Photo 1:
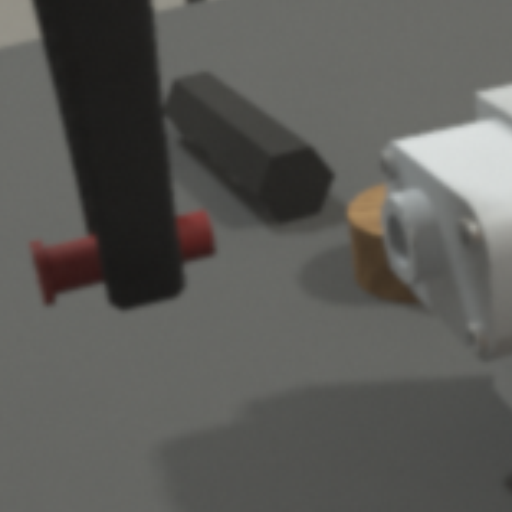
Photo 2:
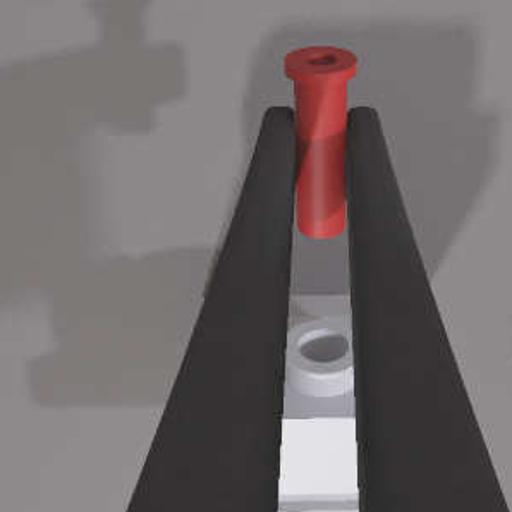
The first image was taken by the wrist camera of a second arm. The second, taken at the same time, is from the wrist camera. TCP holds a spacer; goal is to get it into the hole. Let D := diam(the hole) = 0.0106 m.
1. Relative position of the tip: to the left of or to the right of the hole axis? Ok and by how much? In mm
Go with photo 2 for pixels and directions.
left, 0.5 mm

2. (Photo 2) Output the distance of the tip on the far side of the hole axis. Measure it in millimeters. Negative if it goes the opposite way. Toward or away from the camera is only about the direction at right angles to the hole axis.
-11.4

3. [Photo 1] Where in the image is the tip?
(208, 233)

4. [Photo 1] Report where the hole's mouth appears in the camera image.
(397, 240)

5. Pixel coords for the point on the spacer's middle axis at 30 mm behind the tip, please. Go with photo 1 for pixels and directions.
(46, 272)

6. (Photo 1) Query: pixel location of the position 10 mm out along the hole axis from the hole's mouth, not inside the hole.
(349, 252)

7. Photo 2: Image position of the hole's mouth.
(323, 345)

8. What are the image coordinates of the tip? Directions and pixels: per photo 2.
(321, 225)

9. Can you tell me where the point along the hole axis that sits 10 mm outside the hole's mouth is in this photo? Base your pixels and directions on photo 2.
(323, 306)

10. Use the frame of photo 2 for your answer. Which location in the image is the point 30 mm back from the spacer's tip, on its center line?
(320, 68)

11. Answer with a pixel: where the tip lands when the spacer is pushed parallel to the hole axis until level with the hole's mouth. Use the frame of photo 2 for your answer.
(320, 383)

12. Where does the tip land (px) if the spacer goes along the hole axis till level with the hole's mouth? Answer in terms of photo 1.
(394, 188)
